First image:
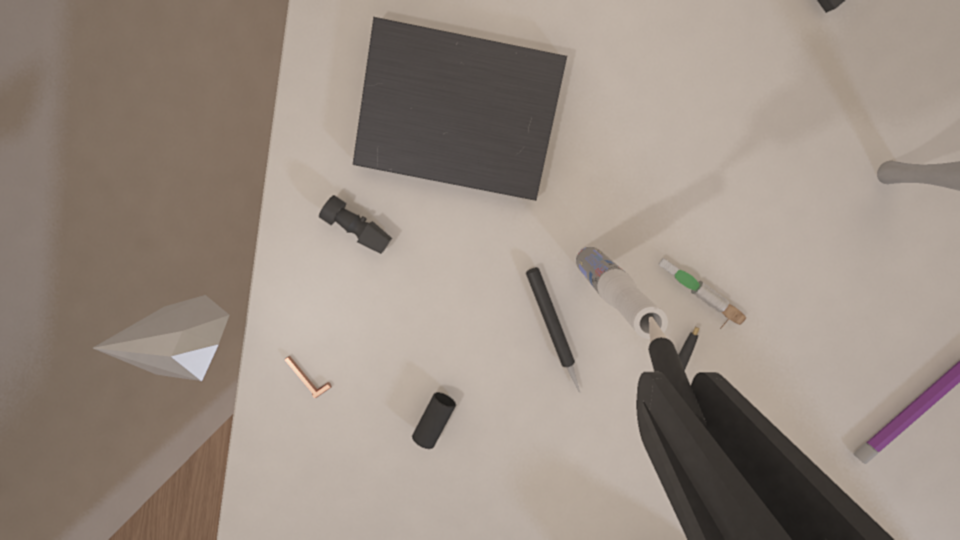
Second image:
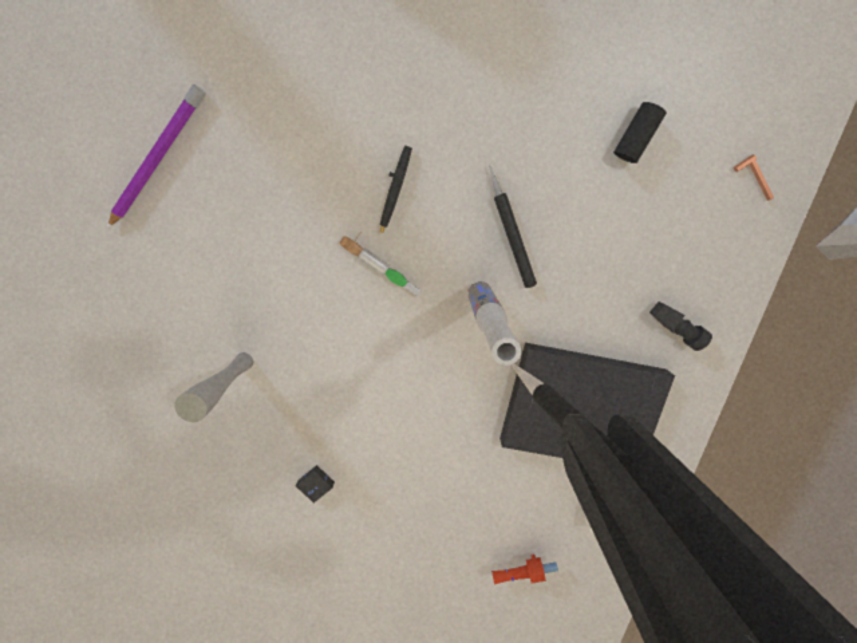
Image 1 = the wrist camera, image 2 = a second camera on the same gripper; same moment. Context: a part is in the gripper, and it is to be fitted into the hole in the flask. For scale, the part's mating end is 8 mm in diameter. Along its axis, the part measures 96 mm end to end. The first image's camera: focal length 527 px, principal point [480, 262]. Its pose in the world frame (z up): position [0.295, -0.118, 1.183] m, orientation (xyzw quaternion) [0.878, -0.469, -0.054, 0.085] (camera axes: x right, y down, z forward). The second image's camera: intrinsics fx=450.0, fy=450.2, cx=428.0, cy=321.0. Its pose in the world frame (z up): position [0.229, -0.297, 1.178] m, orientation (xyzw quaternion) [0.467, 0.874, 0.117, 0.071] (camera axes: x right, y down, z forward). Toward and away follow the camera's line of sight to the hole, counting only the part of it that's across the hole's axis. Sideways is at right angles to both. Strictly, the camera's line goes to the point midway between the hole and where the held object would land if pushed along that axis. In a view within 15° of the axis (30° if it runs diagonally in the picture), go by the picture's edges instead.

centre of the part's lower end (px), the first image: [651, 318]
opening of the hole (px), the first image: [650, 323]
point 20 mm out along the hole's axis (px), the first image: [665, 338]
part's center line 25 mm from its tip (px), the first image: [657, 338]
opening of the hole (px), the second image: [506, 351]
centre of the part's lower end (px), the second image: [513, 365]
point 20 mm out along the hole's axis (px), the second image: [512, 365]
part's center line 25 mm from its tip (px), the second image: [532, 383]
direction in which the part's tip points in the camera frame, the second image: [-0.17, -0.25, 0.95]
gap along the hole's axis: 7.5 mm
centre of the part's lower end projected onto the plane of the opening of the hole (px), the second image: [510, 360]
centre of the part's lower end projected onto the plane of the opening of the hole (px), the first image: [646, 313]
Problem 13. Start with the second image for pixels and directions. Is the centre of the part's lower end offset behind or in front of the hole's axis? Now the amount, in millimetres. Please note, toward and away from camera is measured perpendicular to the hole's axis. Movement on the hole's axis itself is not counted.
5.2 mm behind
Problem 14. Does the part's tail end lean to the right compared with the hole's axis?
yes
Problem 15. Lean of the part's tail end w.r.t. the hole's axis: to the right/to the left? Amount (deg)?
10° right
